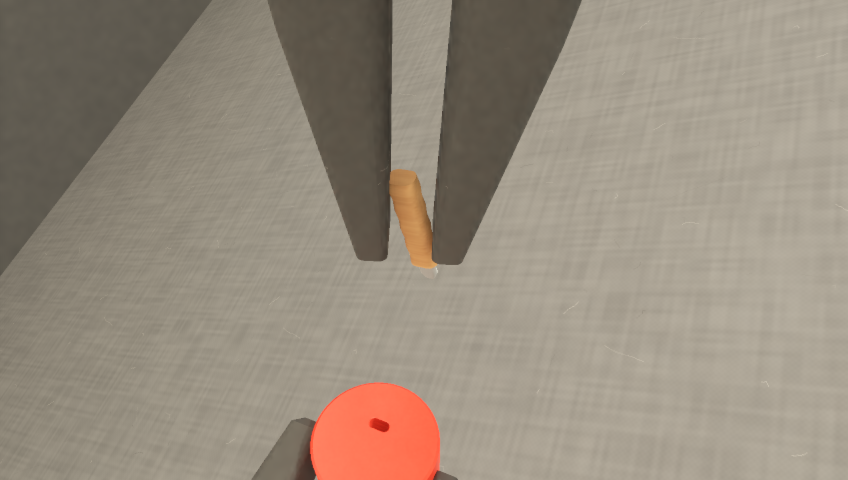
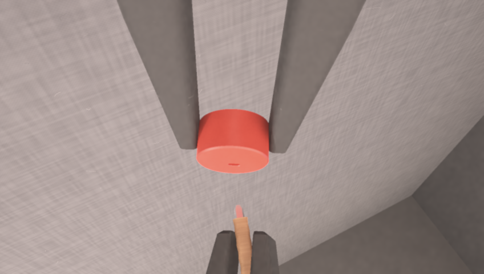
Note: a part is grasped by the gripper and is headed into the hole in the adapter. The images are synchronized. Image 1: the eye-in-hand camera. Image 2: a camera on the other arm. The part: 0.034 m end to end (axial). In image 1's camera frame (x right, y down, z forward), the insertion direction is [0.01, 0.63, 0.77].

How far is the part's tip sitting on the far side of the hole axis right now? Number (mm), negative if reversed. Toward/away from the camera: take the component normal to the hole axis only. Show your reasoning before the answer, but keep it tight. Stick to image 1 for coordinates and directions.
Image 1: tip at (430, 276), hole at (379, 424)
Image 2: tip at (237, 205), hole at (234, 164)
Let g be the gap along the axis, d the offset away from image 1's camera, and s the offset to the right in image 1
s ≈ 14.4 mm
In image 1 it looks 33.3 mm out along the axis: 0.41 g + 0.91 d - 0.1 s = 33.3
In image 2 it looks 19.5 mm out along the axis: 0.94 g + 0.31 d + 0.15 s = 19.5
Solving: g = 6.9 mm, d = 35.1 mm
Answer: 35.1
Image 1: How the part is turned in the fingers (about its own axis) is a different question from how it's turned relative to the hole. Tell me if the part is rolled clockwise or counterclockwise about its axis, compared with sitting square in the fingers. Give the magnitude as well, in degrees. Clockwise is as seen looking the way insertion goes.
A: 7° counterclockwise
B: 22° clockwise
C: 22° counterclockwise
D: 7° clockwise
B
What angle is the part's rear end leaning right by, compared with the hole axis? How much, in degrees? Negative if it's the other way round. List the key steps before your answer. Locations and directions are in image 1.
Tip at (430, 276)
30 mm back along its center line: (405, 191)
If it were straight, that would be at (429, 195)
The difference has a component of 23.8 px left
At about 4.55 px/mm, that's 23.8 / 4.55 = 5.2 mm
Its rear end leans asin(5.2 / 30) = 10° that way, so its tip points right
Answer: -10
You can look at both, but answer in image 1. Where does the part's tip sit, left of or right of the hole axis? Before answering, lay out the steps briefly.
Tip at (430, 276), hole at (379, 424)
Gap along the axis ≈ 6.6 mm
Pushed straight in, it lands at (430, 291)
Its miss has a component of 59.5 px right
Scale that way ≈ 4.13 px/mm
Offset = 59.5 / 4.13 = 14.4 mm
Answer: Right
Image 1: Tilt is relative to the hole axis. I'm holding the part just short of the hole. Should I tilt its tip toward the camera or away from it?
Away from the camera.
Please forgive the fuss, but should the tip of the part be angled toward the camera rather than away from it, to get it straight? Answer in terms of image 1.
No
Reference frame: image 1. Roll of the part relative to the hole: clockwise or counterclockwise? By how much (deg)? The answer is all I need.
Clockwise, 1°
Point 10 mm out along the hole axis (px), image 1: (376, 404)
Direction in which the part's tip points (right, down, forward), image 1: [0.19, 0.67, 0.72]
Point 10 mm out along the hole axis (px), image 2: (233, 188)
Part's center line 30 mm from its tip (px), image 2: (248, 269)
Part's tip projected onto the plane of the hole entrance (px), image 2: (238, 192)
